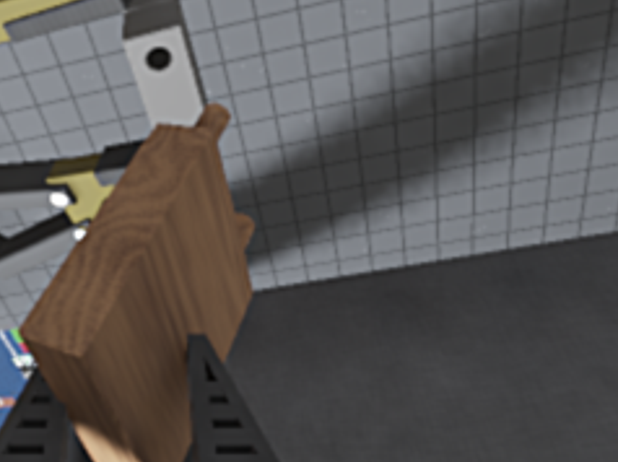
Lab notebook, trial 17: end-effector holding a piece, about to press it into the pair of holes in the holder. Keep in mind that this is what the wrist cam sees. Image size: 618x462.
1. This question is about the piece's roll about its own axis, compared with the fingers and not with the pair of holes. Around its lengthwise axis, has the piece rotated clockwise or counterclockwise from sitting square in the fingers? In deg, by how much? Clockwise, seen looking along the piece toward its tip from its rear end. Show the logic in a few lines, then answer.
Across its tip, its midline runs from (220, 167) to (244, 171)
Square in the fingers, that would run from (219, 165) to (244, 174)
So it's rolled about 17° counterclockwise
=> counterclockwise, 17°
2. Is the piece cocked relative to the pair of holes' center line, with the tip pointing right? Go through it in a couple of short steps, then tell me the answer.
Tip at (231, 169)
50 mm back along its center line: (115, 394)
If it were straight, that would be at (279, 404)
The difference has a component of 164.1 px left
At about 6.99 px/mm, that's 164.1 / 6.99 = 23.5 mm
Its rear end leans asin(23.5 / 50) = 28° that way, so its tip points right
=> yes
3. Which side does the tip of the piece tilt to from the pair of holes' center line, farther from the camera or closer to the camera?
closer
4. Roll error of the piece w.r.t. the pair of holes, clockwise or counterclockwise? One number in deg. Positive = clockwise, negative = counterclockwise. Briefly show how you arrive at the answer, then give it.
Across its tip, its midline runs from (220, 167) to (244, 171)
Matched to the pair of holes, that would run from (220, 168) to (244, 171)
So it's rolled about 2° clockwise
=> +2
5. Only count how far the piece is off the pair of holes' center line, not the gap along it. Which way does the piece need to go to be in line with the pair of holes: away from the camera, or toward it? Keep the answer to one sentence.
It needs to go toward the camera.
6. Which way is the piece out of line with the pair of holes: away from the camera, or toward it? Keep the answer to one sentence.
It is out of line away from the camera.
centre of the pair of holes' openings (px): (177, 115)
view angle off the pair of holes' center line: 35°
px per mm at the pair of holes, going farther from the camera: 3.8
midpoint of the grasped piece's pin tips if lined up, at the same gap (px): (181, 162)
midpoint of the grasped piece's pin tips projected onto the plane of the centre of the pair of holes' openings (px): (222, 122)
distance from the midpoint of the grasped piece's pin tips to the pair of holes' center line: 10.2 mm
